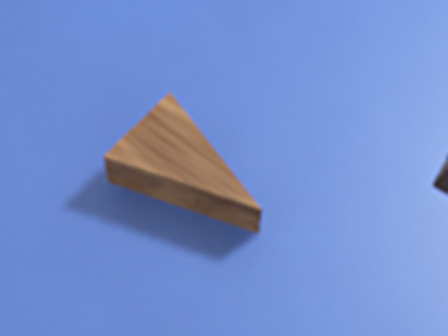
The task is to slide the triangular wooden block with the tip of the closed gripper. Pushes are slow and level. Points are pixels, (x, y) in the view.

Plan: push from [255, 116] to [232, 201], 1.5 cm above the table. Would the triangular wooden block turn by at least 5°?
Yes.

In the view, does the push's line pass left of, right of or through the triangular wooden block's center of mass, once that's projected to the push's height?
Right of it

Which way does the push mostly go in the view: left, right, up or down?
down
